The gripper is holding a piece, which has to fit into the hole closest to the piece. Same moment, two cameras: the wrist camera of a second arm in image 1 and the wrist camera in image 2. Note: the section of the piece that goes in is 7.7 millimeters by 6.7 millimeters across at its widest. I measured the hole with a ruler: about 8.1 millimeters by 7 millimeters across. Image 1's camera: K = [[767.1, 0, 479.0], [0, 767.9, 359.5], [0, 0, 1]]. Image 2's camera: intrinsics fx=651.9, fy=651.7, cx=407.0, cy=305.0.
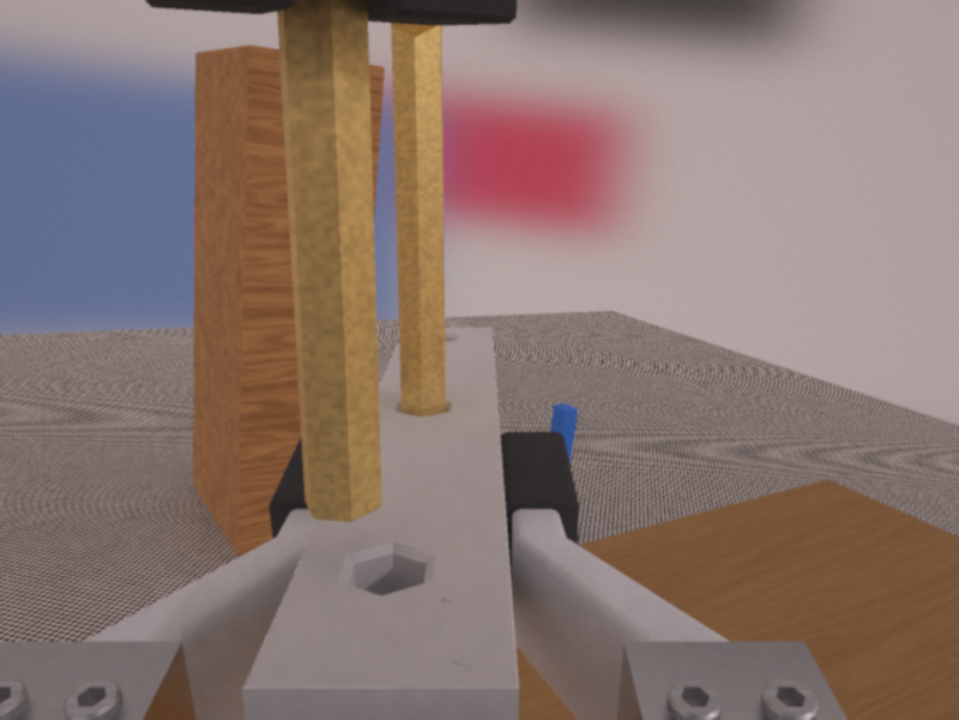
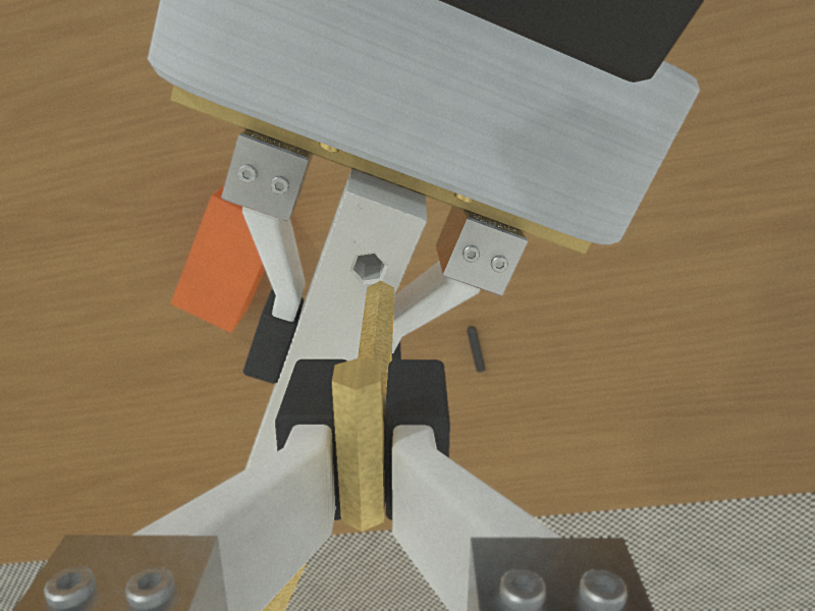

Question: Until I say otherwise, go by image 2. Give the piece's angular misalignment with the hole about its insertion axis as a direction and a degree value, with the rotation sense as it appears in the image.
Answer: anticlockwise 21 deg
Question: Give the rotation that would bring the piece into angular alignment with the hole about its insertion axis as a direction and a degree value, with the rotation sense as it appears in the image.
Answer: clockwise 21 deg
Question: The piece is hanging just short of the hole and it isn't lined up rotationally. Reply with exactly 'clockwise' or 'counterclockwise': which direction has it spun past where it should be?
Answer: counterclockwise
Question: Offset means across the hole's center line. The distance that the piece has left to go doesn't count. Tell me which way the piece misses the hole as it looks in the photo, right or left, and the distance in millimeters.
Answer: Right, 3.6 millimeters
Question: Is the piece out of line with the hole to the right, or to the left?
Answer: right
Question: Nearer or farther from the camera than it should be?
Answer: farther
